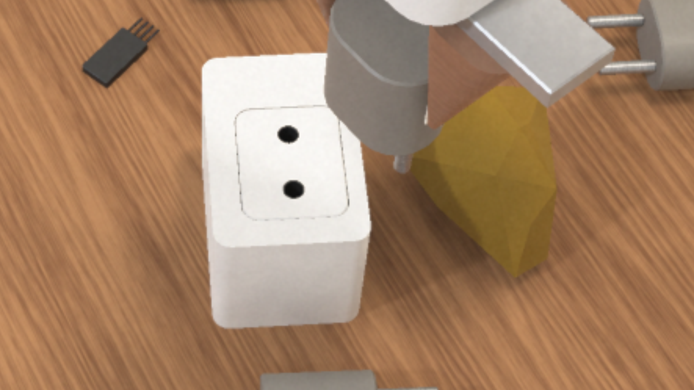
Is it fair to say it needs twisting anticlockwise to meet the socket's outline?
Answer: No

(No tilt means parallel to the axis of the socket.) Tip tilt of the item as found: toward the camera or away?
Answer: As found, the tip is tilted 1.6° away from the camera.

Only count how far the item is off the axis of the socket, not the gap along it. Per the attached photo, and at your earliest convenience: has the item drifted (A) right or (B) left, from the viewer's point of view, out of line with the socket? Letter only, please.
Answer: A

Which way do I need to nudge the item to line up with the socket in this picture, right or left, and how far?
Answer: Left, 23 mm

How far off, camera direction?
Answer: 23 mm too close to the camera.
